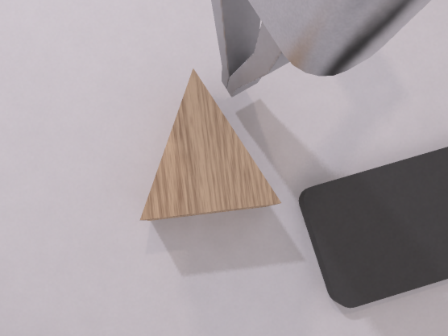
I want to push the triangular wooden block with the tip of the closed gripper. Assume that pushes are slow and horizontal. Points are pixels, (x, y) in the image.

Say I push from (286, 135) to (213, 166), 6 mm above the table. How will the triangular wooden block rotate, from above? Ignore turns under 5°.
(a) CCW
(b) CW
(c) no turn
c
